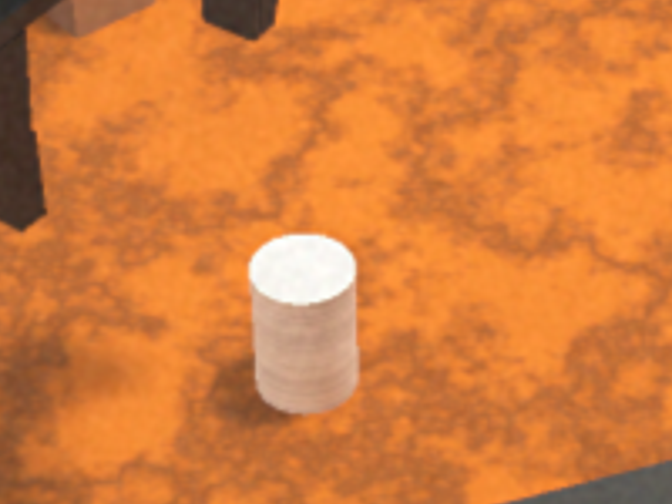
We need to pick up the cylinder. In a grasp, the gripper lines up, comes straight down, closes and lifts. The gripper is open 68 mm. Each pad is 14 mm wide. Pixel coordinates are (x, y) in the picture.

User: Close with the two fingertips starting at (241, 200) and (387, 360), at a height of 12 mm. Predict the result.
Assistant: A finger catches its edge, and pushes it aside.
